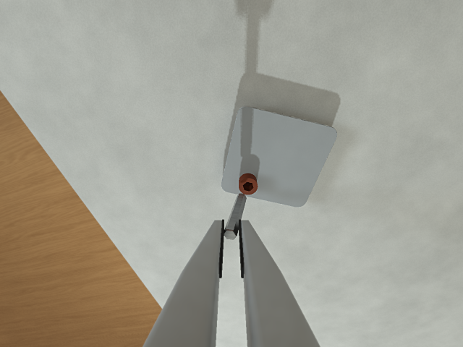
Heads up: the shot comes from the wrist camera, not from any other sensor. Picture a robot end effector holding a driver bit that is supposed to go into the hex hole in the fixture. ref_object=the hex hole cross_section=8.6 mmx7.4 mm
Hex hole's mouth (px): (248, 186)
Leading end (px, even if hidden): (241, 197)
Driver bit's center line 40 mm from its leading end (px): (230, 232)
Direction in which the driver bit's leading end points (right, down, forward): [0.20, -0.35, 0.91]
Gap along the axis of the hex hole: 0.66 cm
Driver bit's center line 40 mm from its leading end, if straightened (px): (242, 236)
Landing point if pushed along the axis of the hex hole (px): (241, 192)
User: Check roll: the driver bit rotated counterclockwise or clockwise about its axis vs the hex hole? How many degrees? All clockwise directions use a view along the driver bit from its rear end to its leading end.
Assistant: Counterclockwise, 13°
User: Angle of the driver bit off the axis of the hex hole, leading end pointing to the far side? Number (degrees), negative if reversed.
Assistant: 3
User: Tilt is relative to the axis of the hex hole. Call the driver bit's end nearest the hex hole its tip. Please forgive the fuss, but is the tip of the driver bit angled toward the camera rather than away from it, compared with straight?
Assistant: No
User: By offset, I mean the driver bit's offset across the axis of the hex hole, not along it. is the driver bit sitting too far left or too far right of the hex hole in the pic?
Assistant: too far left
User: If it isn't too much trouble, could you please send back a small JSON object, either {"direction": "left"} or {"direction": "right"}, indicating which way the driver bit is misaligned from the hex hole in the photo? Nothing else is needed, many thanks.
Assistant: {"direction": "left"}
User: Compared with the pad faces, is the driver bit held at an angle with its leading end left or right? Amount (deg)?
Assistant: Right, 12°
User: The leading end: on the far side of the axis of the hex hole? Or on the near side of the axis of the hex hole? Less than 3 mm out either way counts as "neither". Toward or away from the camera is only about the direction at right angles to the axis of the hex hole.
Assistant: Far side
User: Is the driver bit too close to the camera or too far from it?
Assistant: Too far
